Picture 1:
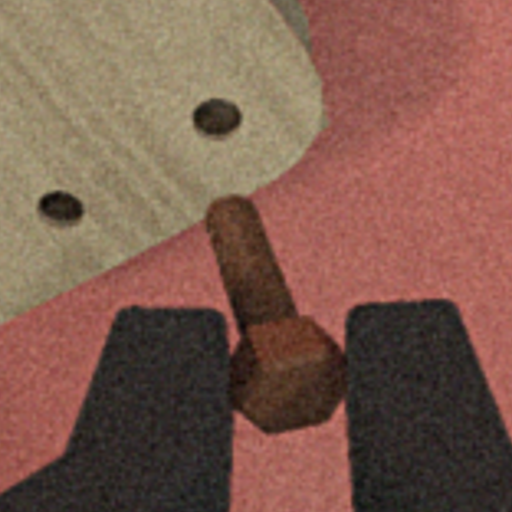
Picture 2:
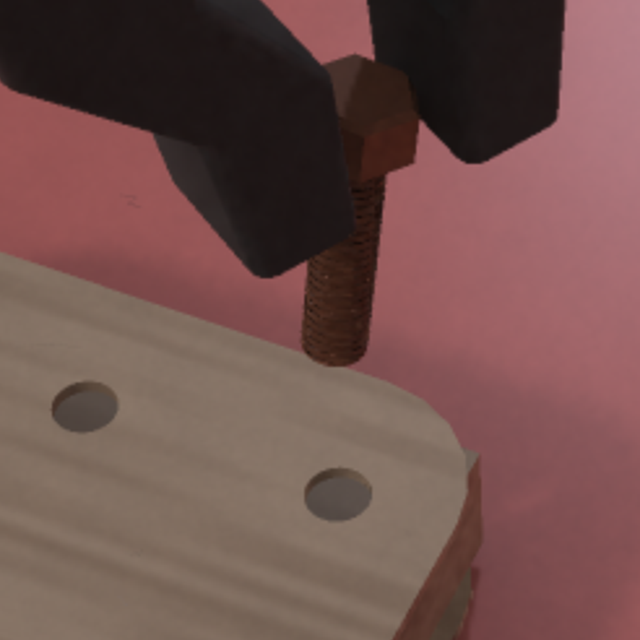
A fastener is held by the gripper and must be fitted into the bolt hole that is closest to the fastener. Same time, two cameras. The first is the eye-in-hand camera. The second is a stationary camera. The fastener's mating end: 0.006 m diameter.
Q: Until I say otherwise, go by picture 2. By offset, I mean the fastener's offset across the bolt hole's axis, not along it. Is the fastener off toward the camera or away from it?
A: away
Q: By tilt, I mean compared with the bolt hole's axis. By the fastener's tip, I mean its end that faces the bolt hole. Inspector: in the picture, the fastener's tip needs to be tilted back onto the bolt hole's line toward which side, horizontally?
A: Right
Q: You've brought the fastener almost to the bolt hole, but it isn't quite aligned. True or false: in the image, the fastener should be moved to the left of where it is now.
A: True
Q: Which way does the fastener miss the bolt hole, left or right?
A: right
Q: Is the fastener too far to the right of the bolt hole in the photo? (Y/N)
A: Y
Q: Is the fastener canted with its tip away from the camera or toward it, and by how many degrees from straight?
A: Tip toward the camera, 6°
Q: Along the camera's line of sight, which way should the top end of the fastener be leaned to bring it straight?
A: Toward the camera
